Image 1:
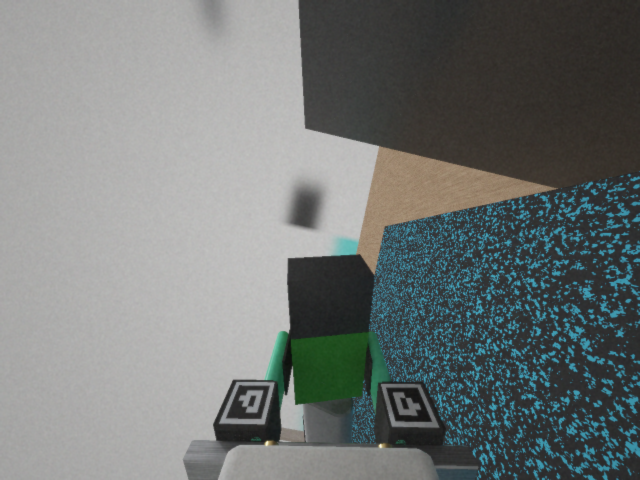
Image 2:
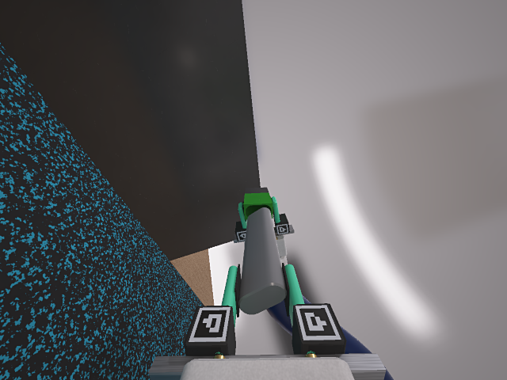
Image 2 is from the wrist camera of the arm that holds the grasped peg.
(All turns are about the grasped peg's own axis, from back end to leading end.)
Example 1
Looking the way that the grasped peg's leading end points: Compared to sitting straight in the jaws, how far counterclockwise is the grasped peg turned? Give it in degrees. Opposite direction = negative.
31
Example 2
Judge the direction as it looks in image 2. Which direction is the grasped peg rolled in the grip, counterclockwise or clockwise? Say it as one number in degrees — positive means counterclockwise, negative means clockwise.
31
